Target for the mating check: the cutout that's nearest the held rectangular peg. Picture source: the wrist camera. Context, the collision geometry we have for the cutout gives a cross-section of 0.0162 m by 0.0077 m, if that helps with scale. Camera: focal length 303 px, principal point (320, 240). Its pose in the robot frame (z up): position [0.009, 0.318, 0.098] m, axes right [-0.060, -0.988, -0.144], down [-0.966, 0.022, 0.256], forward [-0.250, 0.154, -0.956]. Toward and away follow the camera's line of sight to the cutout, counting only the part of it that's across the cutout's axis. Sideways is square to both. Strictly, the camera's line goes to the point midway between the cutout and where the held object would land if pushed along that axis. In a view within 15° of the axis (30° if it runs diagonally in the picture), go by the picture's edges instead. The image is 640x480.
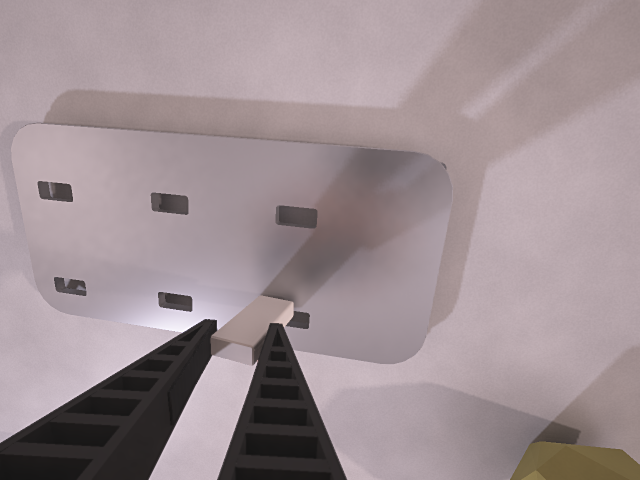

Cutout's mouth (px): (290, 318)
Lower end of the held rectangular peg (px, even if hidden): (276, 305)
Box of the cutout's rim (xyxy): [271, 307, 310, 329]
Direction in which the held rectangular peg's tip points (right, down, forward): [0.29, -0.23, 0.93]
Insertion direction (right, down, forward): [0.14, -0.26, 0.96]
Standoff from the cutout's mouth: 1 mm
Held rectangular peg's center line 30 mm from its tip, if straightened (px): (249, 349)
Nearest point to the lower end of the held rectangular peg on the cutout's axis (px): (289, 320)
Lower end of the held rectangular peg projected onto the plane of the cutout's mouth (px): (277, 304)
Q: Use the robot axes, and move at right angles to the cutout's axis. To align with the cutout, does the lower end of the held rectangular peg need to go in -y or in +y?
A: -y
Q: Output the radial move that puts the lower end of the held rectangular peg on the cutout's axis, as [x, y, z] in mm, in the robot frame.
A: [-6.5, -5.2, 0.0]
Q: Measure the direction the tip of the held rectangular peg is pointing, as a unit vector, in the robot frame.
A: [-0.03, -0.15, -0.99]
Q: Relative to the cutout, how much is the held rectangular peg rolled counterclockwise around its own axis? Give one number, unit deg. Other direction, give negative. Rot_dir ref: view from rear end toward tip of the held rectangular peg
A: 1
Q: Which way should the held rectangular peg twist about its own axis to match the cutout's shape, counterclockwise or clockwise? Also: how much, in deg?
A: Clockwise, 1°
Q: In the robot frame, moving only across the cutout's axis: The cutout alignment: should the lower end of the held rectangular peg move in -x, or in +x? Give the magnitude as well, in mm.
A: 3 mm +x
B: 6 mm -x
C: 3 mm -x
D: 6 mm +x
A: B
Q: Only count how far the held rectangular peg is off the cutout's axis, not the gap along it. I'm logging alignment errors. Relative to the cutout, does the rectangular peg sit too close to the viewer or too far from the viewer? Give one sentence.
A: It sits too close to the viewer.
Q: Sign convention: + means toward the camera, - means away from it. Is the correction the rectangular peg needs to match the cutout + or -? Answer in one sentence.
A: The correction is -.
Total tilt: 9°
